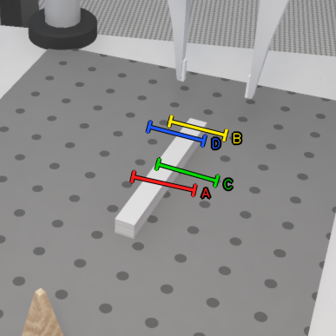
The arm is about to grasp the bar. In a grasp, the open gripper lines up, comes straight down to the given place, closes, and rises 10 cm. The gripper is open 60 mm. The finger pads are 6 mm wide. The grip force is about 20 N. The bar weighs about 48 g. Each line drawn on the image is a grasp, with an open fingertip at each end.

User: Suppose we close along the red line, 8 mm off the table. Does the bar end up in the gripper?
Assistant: Yes
